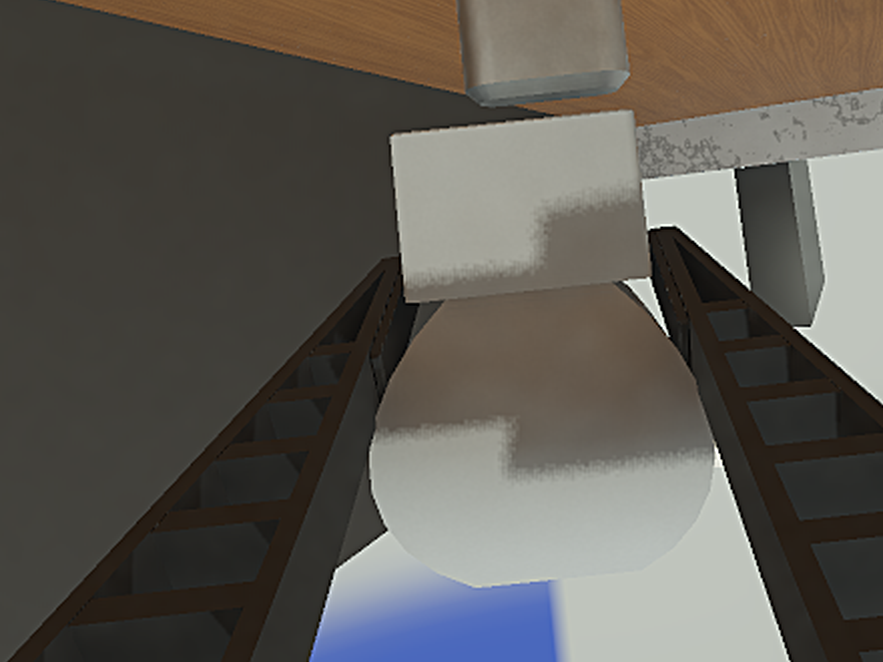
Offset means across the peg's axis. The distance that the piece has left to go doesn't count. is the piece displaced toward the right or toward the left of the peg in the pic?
toward the left
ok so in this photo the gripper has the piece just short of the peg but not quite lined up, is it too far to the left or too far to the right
too far to the left
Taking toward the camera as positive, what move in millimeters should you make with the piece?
4.3 mm
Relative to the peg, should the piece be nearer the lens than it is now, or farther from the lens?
Nearer
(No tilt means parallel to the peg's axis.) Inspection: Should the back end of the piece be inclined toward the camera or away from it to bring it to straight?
The back end should be inclined 2.4° toward the camera.
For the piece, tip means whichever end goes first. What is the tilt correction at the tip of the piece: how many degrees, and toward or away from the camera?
2.4° away from the camera
